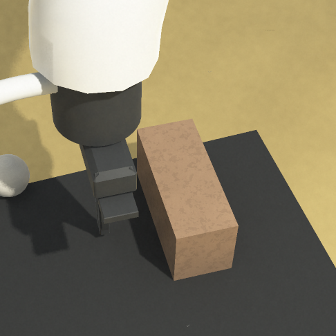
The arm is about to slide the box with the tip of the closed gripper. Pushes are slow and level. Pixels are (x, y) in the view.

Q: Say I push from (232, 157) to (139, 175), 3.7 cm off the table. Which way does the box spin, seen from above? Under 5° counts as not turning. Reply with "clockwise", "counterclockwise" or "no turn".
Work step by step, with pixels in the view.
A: In the view, it goes mostly left.
The center of mass is at (183, 197). Projected to the push's height, it's at (183, 188).
The push's line passes above the center of mass.
Pushing left, above the center of mass, turns it counterclockwise.
Answer: counterclockwise
